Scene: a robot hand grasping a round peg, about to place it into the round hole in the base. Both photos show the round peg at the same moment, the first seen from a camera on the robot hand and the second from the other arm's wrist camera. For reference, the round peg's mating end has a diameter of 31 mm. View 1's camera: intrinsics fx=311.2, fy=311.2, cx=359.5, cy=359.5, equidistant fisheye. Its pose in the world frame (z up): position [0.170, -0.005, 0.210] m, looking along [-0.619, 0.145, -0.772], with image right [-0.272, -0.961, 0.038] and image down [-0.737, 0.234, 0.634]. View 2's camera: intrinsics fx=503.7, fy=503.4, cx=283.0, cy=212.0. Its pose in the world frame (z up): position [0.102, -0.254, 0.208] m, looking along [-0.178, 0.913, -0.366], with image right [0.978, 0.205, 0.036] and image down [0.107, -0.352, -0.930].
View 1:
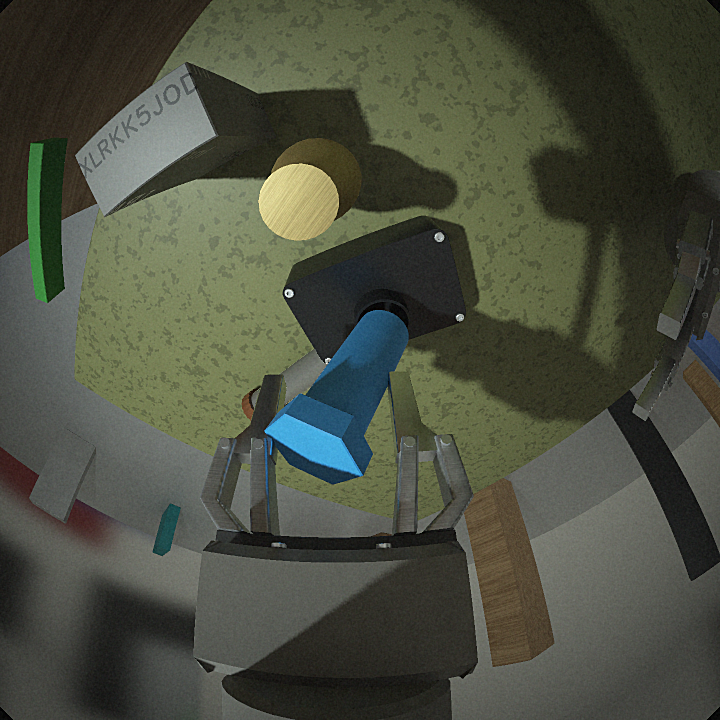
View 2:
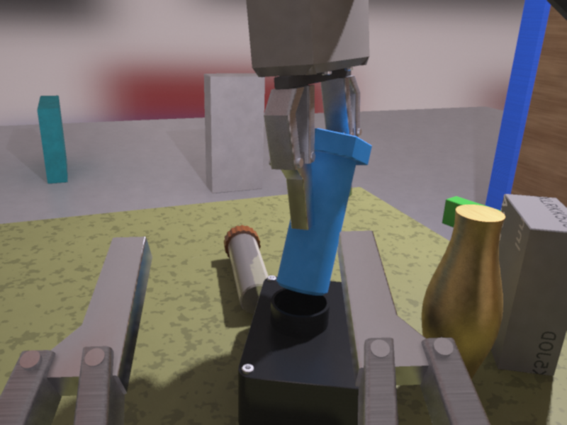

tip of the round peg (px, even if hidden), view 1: (384, 331)
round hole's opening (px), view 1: (383, 324)
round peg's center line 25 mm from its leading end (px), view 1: (369, 355)
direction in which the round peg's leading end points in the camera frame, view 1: [0.37, -0.59, 0.72]
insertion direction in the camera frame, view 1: [-0.04, -0.63, 0.77]
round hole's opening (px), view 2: (300, 300)
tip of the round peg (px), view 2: (301, 289)
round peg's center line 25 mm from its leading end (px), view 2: (310, 248)
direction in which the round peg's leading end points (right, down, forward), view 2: [-0.22, 0.98, 0.00]
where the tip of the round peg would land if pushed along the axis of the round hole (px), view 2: (300, 300)
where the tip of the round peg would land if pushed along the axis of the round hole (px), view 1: (383, 324)
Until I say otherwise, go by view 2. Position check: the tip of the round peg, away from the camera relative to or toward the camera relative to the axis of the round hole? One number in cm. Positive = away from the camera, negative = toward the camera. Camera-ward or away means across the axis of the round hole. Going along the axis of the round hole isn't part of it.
0.00
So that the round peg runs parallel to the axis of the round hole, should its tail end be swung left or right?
left
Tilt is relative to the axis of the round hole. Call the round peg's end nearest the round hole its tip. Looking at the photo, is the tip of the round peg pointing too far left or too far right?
It's pointing too far left.
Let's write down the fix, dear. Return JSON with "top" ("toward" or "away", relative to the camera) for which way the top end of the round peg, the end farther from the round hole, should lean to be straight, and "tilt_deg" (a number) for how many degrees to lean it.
{"top": "toward", "tilt_deg": 22}
